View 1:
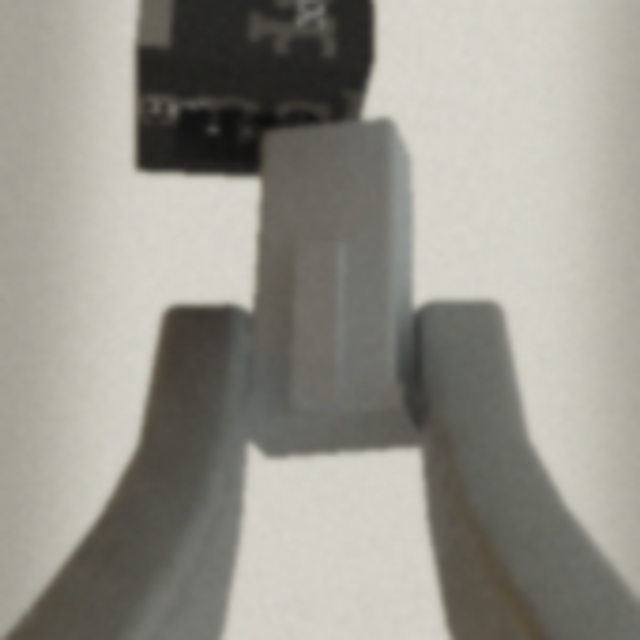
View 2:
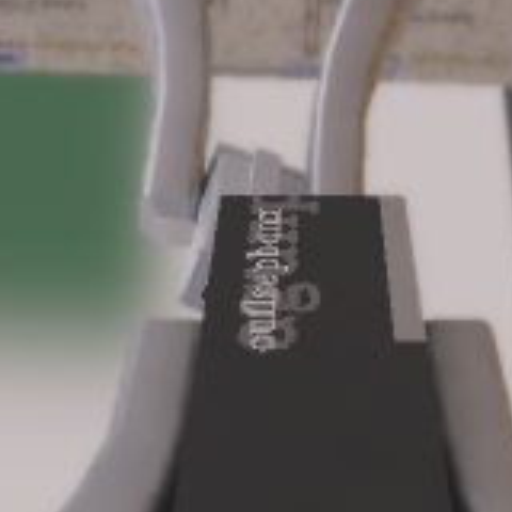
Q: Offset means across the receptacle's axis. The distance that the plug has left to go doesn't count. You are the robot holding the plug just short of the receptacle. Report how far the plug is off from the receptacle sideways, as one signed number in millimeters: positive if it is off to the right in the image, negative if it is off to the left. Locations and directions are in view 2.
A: -8.2 mm
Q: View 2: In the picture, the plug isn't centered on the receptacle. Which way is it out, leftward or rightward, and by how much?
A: Leftward, 8.2 mm
